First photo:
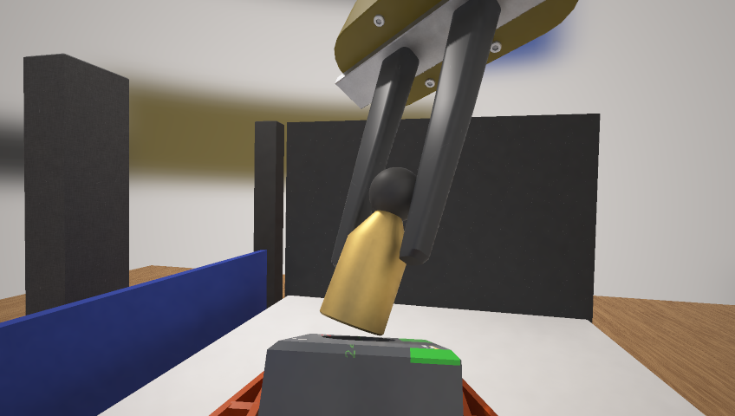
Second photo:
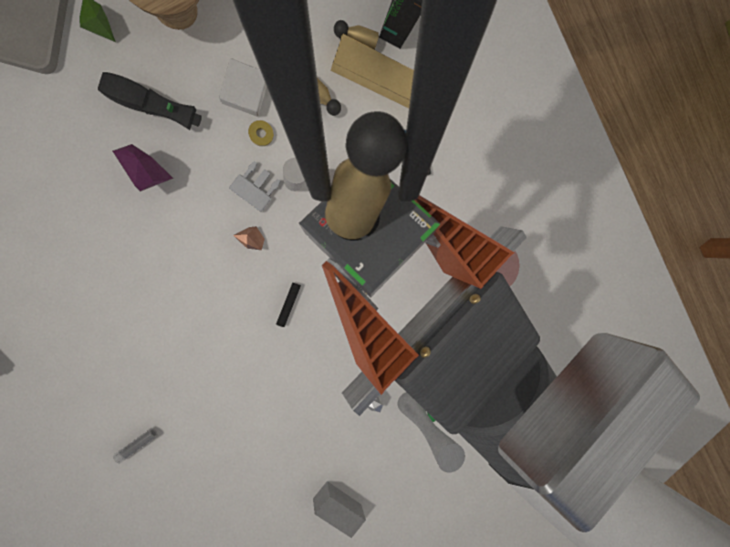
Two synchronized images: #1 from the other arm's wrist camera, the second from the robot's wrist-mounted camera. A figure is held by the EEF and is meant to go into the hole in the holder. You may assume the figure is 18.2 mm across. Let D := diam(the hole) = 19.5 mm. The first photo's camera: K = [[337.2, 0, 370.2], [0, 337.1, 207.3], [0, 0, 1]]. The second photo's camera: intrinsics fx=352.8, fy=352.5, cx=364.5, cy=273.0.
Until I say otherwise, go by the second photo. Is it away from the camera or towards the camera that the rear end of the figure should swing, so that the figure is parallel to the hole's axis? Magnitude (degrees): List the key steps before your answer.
Leading end at (349, 217)
30 mm back along its center line: (368, 165)
If it were straight, that would be at (345, 181)
The difference has a component of 15.8 px away from the camera
At about 3.29 px/mm, that's 15.8 / 3.29 = 4.8 mm
Its rear end leans asin(4.8 / 30) = 9° that way, so its leading end points towards the camera
So: Towards, 9°
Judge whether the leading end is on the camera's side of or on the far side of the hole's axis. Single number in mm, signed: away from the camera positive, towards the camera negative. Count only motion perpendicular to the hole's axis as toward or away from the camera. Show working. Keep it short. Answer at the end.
The second photo: leading end at (349, 217), hole at (354, 215)
The first photo: leading end at (350, 324), hole at (358, 338)
Let g be the gap along the axis, d the offset away from the second photo's camera, and s the offset to the right in the second photo
s ≈ -1.7 mm
In the second photo it looks -0.3 mm out along the axis: 0.33 g + 0.94 d + 0.02 s = -0.3
In the first photo it looks 3.4 mm out along the axis: 1.0 g + 0.04 d - 0.03 s = 3.4
Solving: g = 3.4 mm, d = -1.5 mm
So: -1.5
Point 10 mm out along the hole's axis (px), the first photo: (360, 299)
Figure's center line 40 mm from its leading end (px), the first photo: (397, 190)
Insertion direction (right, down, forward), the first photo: [-0.05, 0.95, -0.31]
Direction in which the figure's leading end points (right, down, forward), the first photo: [-0.33, 0.90, -0.27]
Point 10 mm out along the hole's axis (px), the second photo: (353, 206)
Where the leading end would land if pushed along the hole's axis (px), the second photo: (350, 220)
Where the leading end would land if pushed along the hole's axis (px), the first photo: (349, 337)
